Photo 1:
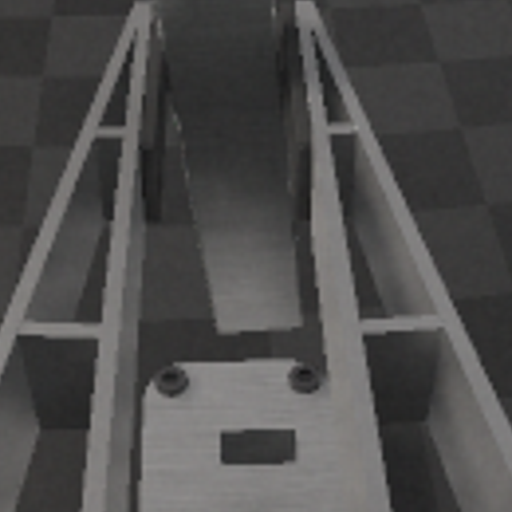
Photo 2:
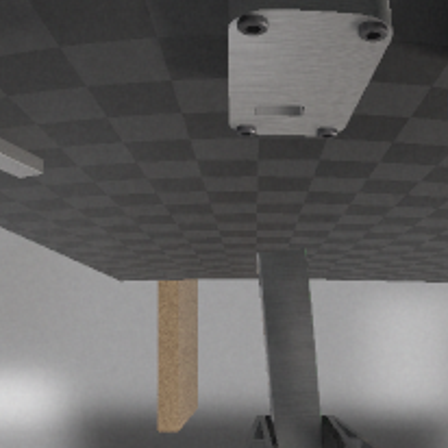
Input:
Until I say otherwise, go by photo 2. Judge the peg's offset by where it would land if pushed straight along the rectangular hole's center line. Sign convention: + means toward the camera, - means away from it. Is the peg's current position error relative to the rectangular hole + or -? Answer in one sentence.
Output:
The error is -.

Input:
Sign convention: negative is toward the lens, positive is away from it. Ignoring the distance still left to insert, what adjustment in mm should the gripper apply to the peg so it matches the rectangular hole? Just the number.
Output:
-2

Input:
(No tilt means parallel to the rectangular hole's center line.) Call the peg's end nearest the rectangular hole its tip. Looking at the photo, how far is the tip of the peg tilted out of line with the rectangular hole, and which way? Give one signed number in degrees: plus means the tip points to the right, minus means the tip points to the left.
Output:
-5°

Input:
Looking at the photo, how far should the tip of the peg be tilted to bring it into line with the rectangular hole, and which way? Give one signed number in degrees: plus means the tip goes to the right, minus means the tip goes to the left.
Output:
5°
